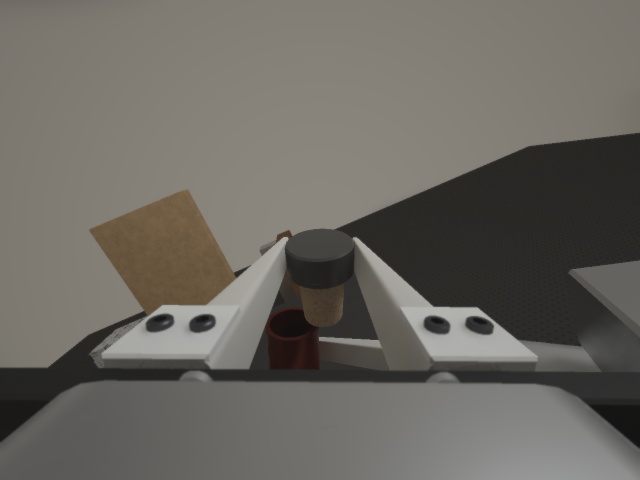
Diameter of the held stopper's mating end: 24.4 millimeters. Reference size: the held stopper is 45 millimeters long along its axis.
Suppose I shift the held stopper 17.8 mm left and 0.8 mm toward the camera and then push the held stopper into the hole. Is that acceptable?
No. Swing the held stopper's tail end 2 degrees right and 7 degrees away from the camera, pivoting on its leading end. Then make that move, and guide it straight in.
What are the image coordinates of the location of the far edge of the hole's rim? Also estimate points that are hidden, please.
(292, 309)
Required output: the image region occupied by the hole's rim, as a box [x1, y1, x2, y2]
[269, 309, 314, 337]
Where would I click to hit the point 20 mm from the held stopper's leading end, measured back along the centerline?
(321, 284)
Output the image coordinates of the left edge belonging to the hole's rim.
(269, 323)
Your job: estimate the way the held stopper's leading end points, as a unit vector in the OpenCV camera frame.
[0.05, 0.90, 0.44]
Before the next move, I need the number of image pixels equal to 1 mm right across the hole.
1.8
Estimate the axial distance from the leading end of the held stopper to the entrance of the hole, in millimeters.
4.4
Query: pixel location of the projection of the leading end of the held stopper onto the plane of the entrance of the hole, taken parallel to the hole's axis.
(323, 319)
